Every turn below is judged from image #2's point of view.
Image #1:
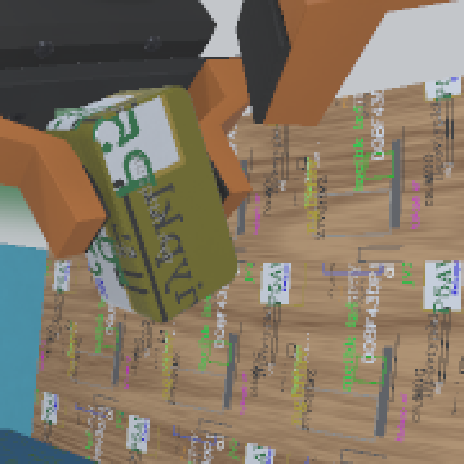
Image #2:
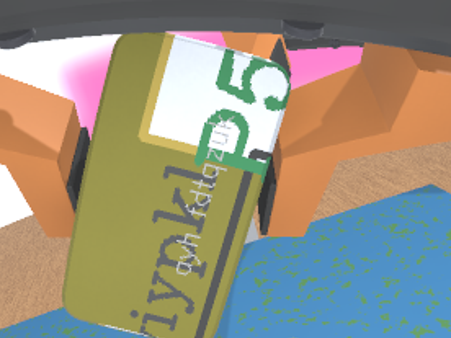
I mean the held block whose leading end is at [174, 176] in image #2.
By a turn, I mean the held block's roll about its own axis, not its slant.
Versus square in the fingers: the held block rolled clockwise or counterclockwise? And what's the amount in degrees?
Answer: Clockwise, 15°

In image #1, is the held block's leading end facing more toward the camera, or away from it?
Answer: Toward

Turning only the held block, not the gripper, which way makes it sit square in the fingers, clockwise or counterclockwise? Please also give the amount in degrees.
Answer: Counterclockwise, 15°
